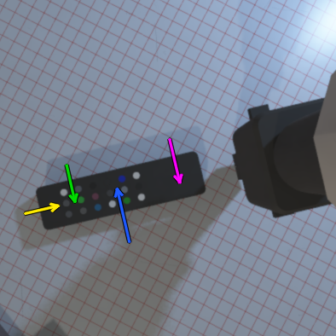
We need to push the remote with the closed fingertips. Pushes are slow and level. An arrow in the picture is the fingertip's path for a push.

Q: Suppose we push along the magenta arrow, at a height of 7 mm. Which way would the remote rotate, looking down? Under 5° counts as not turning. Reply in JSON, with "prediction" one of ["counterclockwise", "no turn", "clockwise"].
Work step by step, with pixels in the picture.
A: The push goes from (169, 139) to (179, 182).
In the picture, it goes mostly down.
The center of mass is at (122, 190).
The push's line passes right of the center of mass.
Pushing down, right of the center of mass, turns it clockwise.
Answer: {"prediction": "clockwise"}
